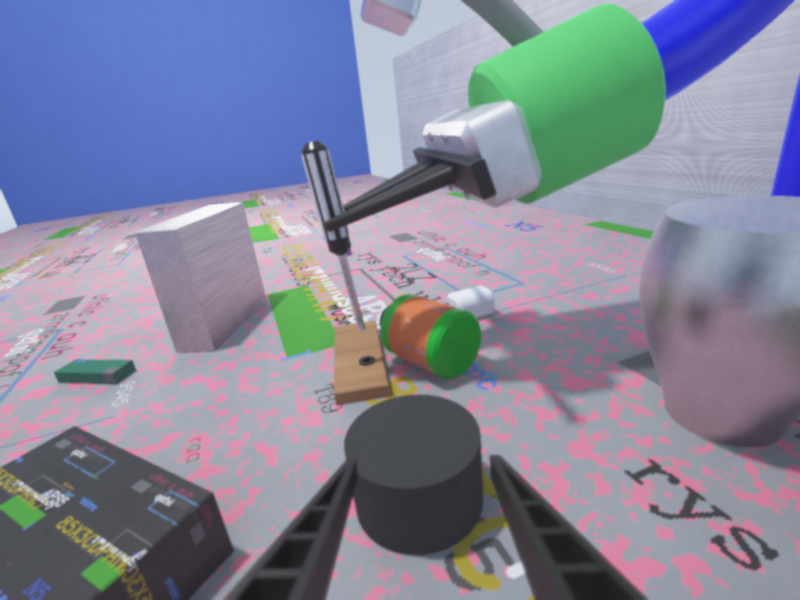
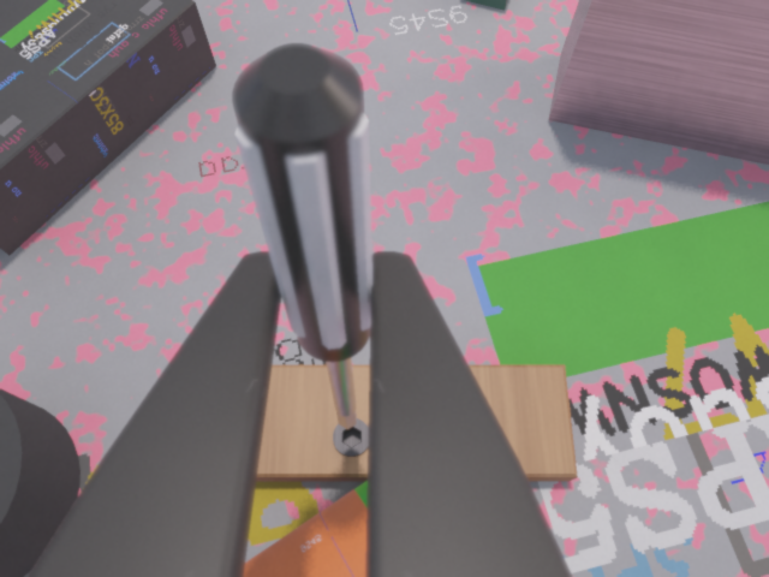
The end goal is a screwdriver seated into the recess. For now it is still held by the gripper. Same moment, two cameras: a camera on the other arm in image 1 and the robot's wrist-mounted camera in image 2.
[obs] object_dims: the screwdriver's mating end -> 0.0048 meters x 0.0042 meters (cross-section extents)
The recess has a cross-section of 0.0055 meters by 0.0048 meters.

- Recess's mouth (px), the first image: (366, 359)
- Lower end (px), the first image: (362, 330)
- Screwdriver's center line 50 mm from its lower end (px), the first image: (340, 249)
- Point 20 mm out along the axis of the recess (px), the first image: (362, 330)
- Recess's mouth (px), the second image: (351, 436)
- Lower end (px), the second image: (347, 419)
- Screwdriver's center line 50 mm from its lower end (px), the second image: (334, 329)
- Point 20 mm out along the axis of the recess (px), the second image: (347, 420)
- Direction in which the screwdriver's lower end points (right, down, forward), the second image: [0.00, 0.48, 0.88]
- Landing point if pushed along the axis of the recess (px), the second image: (351, 435)
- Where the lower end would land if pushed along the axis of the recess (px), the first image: (366, 359)
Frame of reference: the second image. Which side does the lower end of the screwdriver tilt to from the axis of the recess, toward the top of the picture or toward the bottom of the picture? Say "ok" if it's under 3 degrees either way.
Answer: Down
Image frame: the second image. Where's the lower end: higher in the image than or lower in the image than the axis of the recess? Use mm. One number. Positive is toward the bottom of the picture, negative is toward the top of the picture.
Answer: 0
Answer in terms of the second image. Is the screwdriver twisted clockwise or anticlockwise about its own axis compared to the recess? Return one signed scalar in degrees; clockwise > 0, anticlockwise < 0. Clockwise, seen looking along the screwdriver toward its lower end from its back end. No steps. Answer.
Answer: 0
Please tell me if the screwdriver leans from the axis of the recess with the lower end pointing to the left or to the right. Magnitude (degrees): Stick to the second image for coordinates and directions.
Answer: 0 degrees
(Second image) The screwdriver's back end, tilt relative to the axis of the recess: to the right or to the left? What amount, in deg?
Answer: 0 degrees
